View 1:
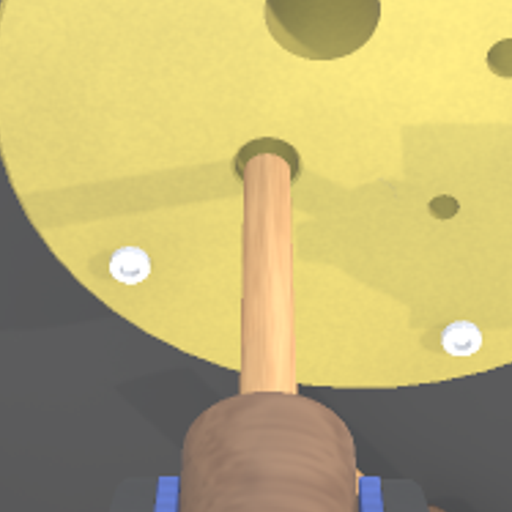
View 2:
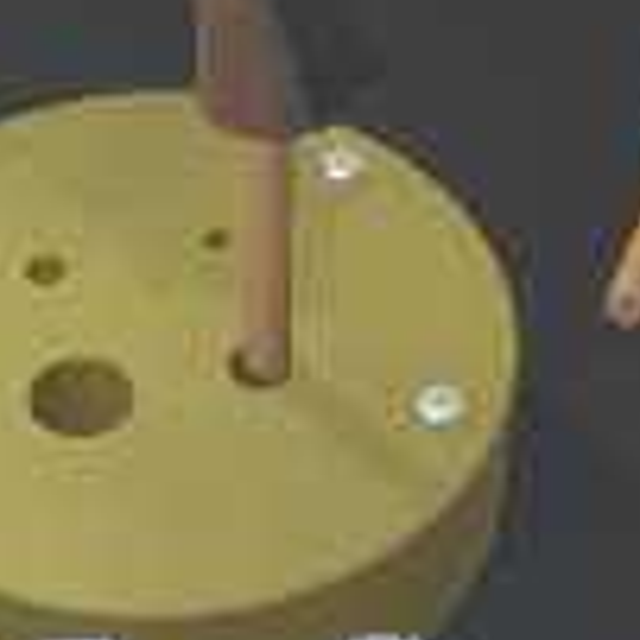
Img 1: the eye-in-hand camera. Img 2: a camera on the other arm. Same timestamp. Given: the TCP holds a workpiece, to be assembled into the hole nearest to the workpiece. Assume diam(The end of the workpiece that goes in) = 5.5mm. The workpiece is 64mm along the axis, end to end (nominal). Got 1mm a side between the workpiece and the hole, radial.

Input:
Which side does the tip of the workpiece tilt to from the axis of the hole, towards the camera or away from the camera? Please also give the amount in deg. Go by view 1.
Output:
0.0°
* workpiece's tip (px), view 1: (267, 172)
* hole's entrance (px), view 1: (266, 166)
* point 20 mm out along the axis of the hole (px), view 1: (267, 280)
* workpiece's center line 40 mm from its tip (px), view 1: (268, 432)
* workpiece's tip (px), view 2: (267, 360)
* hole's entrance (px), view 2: (261, 364)
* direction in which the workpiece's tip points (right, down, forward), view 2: [0.02, 0.67, 0.75]
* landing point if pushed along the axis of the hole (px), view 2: (267, 361)
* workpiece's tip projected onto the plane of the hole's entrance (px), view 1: (267, 171)
